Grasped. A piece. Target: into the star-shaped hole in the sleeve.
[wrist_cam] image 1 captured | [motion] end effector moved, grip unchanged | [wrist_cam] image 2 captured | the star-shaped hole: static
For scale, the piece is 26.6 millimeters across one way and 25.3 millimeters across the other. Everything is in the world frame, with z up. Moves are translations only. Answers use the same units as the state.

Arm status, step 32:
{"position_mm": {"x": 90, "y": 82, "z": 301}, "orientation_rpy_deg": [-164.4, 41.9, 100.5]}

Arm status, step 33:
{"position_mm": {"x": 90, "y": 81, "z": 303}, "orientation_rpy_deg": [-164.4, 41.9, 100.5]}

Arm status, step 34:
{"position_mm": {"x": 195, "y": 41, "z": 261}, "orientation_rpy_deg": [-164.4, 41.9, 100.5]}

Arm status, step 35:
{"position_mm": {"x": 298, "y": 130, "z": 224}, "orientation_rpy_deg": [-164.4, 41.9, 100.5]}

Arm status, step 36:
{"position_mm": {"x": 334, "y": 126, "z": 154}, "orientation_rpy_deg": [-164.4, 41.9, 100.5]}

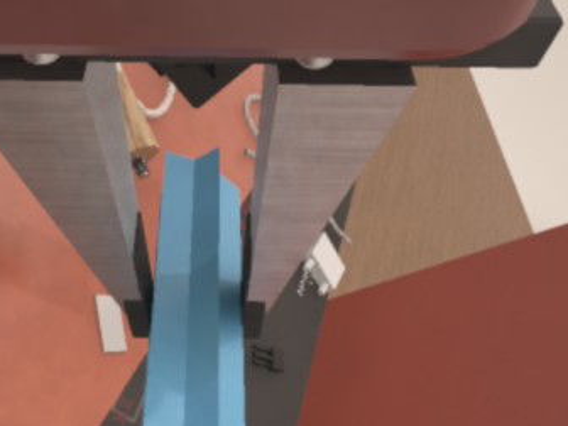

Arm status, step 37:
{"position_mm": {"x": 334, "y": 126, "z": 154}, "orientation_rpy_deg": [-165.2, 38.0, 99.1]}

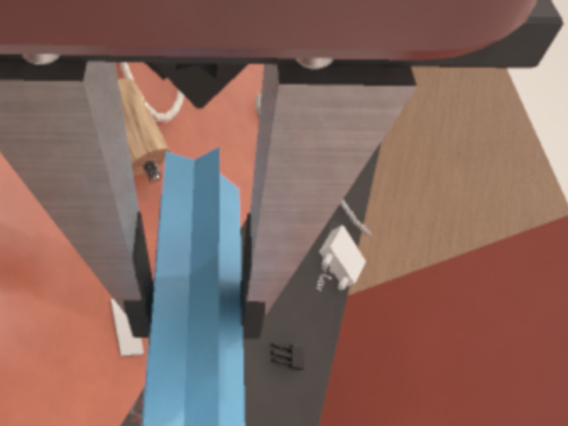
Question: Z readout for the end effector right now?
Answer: 154 mm
